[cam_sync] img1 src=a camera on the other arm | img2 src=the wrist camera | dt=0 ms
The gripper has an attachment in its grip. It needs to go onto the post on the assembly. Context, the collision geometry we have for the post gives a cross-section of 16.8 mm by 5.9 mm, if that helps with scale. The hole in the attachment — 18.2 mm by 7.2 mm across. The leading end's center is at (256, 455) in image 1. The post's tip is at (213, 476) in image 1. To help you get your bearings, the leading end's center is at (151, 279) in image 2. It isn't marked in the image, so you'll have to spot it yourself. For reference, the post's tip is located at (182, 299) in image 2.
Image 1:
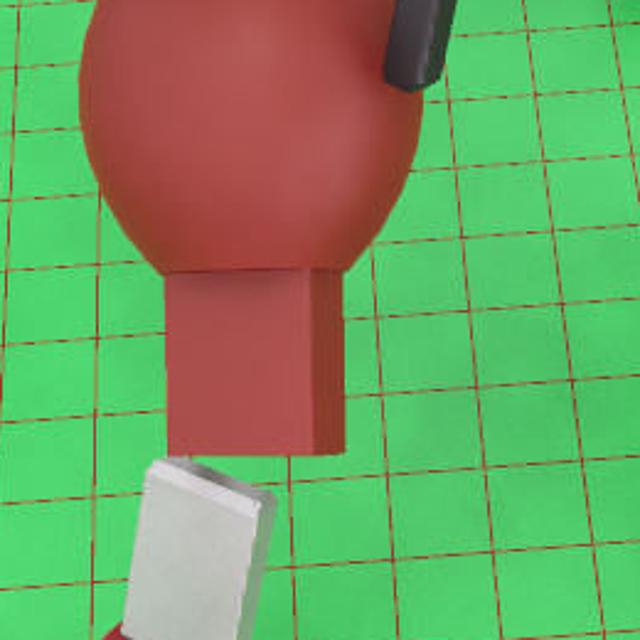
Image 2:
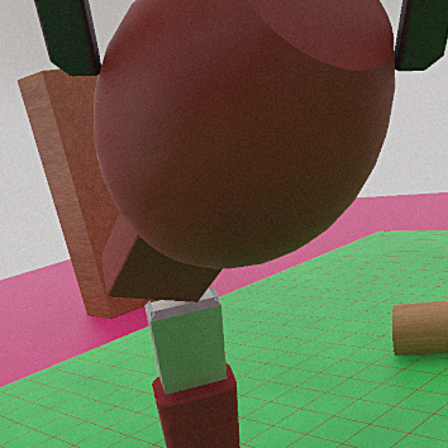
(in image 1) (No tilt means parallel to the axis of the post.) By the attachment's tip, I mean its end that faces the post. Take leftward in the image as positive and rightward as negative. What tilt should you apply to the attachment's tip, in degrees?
11°
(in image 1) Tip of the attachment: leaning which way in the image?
Right
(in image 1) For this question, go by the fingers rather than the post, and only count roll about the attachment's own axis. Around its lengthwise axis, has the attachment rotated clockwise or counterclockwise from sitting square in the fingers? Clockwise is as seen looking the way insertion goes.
Counterclockwise
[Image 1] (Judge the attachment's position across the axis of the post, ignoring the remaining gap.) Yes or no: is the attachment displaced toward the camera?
Yes
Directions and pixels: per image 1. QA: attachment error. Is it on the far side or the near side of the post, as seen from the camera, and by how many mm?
Near side, 3.7 mm
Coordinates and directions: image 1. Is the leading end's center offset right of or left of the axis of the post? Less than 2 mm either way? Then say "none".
Right
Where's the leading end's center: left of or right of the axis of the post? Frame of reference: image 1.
Right
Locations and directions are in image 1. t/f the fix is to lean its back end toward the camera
true
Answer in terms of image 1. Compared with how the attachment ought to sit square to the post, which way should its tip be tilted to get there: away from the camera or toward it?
Away from the camera
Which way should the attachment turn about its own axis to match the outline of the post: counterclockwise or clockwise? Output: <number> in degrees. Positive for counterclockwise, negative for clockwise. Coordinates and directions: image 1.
2
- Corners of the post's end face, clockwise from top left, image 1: (152, 461), (170, 447), (275, 490), (258, 505)
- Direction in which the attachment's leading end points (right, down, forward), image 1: [0.02, 1.00, 0.02]
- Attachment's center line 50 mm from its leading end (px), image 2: (254, 106)
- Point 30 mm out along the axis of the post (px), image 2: (165, 178)
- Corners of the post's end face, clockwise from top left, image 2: (146, 300), (212, 285), (218, 298), (151, 314)
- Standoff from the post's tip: 6.4 mm
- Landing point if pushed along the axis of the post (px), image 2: (155, 301)
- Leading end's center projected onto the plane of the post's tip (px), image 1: (248, 497)
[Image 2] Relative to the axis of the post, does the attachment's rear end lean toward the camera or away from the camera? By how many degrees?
Toward, 20°
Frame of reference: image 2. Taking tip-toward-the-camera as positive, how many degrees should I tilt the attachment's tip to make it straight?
20 degrees
